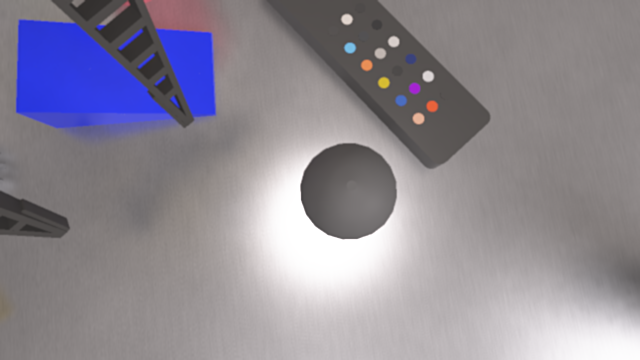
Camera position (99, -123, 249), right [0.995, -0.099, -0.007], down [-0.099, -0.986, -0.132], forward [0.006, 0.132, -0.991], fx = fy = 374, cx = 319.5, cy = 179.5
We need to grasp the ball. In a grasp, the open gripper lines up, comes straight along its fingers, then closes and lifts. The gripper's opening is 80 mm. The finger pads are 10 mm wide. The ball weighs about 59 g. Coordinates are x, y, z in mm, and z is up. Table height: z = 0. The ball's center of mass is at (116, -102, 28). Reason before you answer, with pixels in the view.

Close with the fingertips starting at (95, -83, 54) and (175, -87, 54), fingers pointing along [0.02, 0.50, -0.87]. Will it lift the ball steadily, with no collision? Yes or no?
Open fingertips: (307, 155) and (458, 147)
Their height above the table: 54 mm
Way in: clear.
The fingers overlap it by 3 mm from their tips.
They only catch its edge, so the first finger pushes it aside.
Answer: No
